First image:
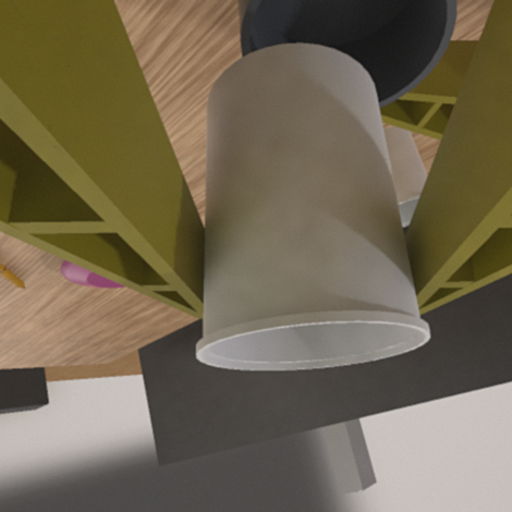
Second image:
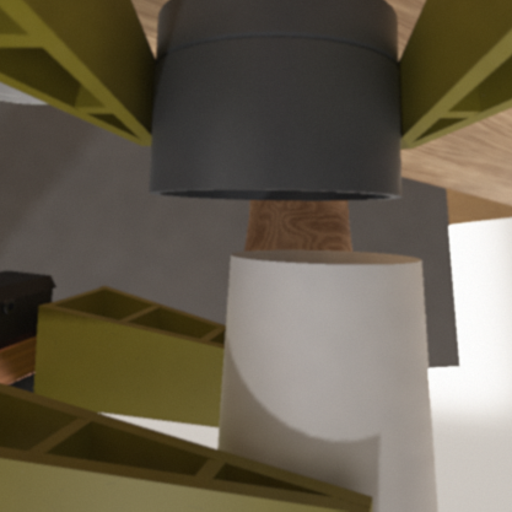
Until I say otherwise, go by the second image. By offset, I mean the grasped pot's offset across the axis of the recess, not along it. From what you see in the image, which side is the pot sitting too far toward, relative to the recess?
The right
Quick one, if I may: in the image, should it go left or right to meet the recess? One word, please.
left
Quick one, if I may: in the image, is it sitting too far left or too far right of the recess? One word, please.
right
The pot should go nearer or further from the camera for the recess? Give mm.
Nearer, 13.1 mm.
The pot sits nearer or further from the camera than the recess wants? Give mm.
Further, 13.1 mm.
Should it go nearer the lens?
Yes
